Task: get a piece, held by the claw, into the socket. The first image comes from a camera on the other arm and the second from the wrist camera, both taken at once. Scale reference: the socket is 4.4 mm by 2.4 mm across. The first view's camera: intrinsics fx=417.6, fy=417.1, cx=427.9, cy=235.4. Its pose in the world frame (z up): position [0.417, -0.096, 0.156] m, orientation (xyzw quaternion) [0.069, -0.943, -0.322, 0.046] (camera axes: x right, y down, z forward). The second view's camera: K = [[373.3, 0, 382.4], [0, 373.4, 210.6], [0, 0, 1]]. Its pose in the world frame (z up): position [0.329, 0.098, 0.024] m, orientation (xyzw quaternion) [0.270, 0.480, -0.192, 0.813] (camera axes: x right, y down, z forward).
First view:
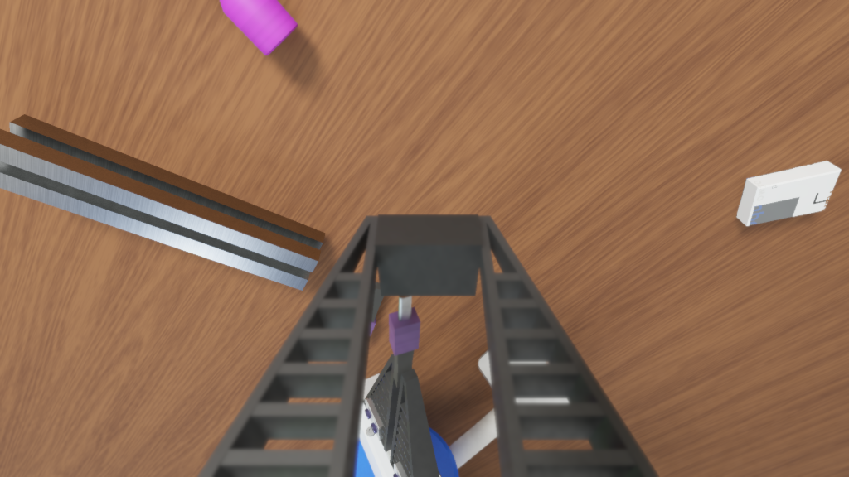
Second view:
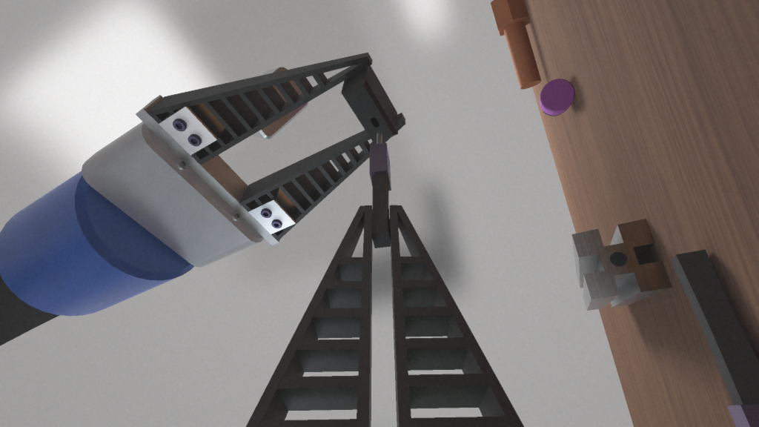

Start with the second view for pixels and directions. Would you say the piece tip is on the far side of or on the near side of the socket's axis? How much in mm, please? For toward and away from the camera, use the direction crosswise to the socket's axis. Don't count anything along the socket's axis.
far side, 2.6 mm
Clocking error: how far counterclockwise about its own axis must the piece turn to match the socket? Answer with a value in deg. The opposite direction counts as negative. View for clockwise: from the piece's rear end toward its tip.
20
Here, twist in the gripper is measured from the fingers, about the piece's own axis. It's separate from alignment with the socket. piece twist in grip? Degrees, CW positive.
-8°
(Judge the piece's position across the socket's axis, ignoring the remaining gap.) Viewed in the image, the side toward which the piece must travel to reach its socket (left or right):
Left
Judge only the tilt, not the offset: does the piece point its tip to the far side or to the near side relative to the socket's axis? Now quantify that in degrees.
near side, 3°
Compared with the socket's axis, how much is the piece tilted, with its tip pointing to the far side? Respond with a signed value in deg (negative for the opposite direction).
-3
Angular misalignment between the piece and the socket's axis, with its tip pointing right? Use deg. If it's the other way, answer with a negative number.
-2
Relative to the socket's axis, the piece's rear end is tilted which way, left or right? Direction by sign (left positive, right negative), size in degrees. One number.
-2
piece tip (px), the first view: [405, 295]
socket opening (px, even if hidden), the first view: [416, 283]
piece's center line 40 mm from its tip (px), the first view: [403, 363]
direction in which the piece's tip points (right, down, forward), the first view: [0.06, -0.70, -0.71]
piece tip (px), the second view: [379, 136]
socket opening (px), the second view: [375, 122]
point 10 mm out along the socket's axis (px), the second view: [374, 135]
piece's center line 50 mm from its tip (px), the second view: [381, 233]
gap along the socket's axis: 5.9 mm
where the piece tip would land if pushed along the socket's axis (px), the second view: [380, 129]
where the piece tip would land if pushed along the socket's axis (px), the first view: [404, 282]
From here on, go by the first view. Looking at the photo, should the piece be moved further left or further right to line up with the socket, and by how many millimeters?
Further right, 3.3 mm
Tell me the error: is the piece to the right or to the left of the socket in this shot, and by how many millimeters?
To the left, 3.3 millimeters
